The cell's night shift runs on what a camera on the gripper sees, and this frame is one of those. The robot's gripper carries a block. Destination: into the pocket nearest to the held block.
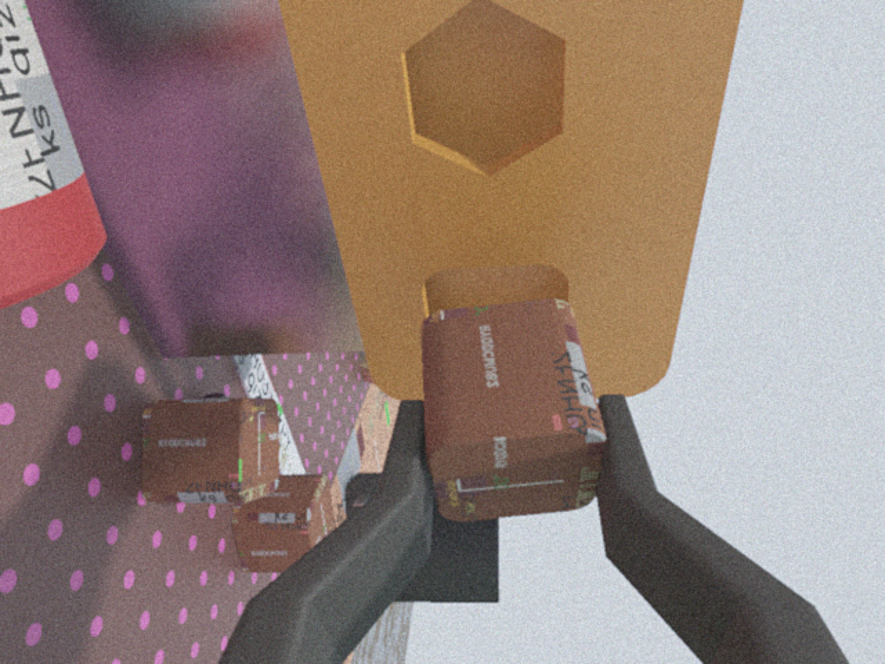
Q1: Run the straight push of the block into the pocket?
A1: No. Tilt the block's back end 6° left and 8° toward the camera, pivoting on its leading end. Move the block 6.5 mm away from the camera. Then guide it straight in.
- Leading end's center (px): (497, 352)
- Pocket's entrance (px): (496, 324)
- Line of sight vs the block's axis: 51°
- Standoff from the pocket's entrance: 16.8 mm
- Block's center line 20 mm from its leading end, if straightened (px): (499, 423)
